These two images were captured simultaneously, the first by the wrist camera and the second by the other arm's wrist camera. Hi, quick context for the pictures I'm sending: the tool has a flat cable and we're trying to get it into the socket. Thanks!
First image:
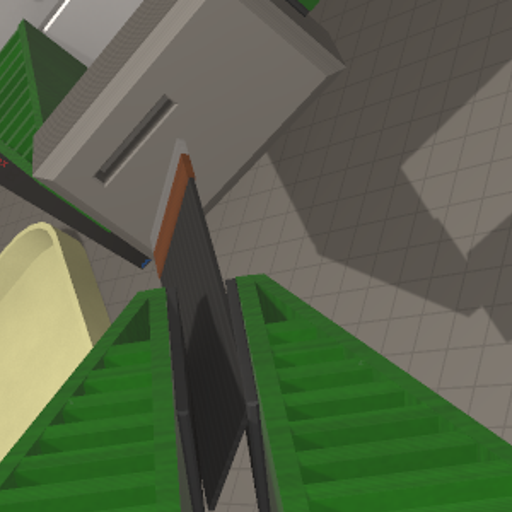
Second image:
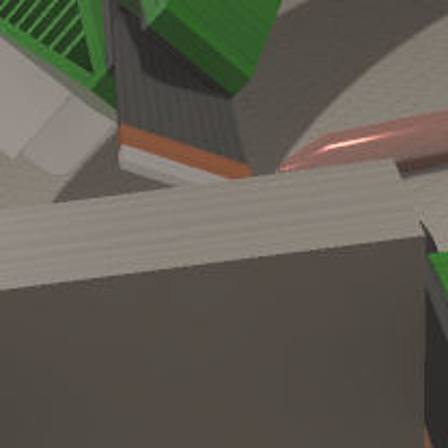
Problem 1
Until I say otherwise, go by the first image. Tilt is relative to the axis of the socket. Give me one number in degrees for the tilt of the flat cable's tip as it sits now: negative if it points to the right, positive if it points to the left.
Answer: +2°

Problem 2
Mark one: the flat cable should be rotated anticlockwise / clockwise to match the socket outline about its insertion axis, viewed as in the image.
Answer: clockwise

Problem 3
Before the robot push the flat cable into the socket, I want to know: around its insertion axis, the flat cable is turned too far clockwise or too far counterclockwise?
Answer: Too far counterclockwise

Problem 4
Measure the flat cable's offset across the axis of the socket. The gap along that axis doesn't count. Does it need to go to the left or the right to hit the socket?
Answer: left

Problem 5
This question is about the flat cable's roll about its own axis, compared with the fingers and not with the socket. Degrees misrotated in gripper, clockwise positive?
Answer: +21°

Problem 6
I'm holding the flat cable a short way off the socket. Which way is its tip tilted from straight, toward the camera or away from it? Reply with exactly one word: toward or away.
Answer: toward

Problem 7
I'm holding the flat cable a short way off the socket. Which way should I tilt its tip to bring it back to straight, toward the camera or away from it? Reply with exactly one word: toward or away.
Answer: away
